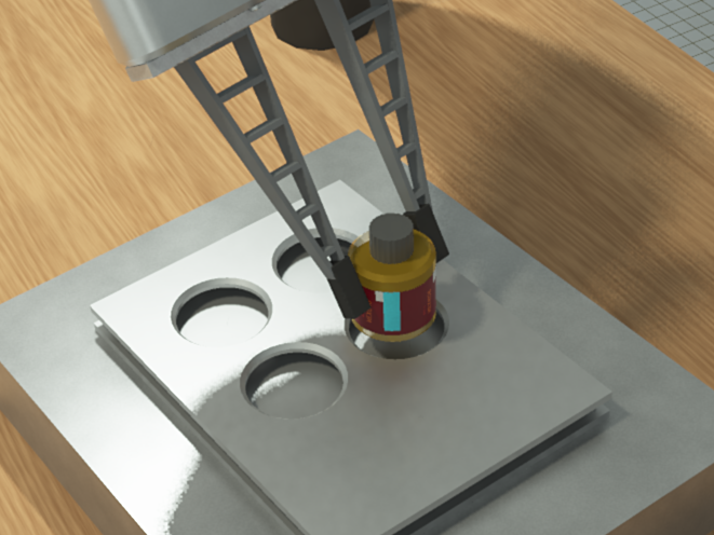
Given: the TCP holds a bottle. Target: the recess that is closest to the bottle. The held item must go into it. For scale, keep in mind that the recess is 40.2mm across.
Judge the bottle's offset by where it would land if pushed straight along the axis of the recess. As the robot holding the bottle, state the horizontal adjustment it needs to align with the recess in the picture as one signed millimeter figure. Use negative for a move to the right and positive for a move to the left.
-1.1 mm
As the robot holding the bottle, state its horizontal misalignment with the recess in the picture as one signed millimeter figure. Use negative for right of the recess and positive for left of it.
+1.1 mm
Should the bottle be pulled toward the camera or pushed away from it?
pulled
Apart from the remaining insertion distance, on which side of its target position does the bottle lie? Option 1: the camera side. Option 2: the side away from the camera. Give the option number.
2
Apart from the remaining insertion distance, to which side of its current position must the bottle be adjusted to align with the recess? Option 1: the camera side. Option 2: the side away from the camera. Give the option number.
1
